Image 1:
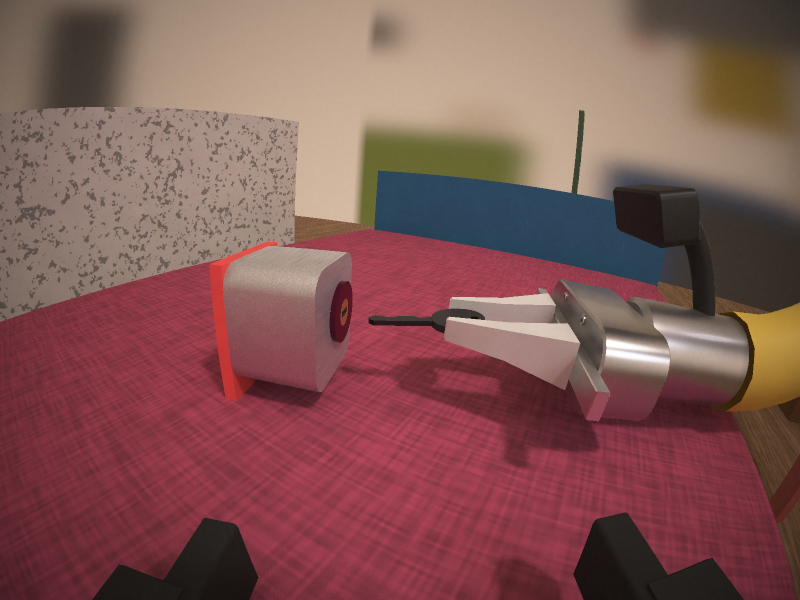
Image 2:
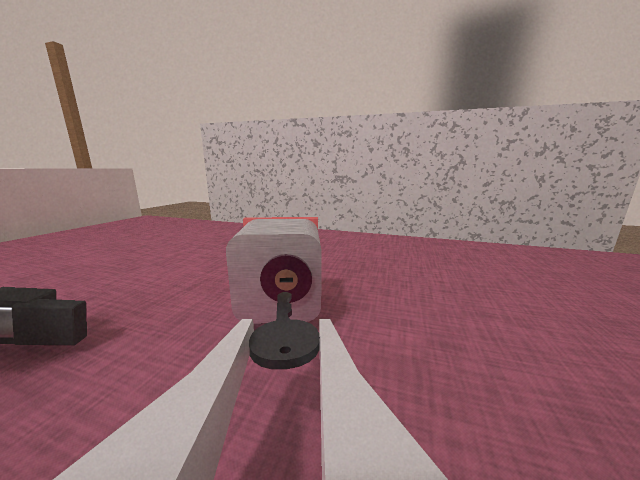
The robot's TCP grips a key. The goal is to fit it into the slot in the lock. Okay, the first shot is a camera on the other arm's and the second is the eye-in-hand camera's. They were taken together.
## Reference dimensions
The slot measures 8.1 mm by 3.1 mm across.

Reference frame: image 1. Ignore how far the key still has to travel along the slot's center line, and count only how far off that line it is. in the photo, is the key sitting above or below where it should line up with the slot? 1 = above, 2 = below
2
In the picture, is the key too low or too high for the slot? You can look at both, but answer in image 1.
It's too low in the picture.
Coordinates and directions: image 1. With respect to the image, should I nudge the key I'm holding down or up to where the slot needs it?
up
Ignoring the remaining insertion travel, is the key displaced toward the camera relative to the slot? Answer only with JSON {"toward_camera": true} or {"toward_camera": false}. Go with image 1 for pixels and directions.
{"toward_camera": false}
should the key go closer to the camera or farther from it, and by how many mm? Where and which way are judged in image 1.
closer to the camera, 1.1 mm
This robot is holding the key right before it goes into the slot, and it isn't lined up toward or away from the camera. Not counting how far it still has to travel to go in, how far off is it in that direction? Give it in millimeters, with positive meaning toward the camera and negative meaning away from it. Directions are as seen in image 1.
-1.1 mm
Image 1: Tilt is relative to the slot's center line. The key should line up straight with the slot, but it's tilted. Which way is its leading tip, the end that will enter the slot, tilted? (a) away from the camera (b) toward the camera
b
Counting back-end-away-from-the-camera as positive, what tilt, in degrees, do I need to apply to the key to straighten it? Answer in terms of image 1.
-3 degrees
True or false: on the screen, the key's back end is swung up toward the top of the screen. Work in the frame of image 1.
True
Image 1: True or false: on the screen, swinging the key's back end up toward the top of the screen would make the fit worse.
True
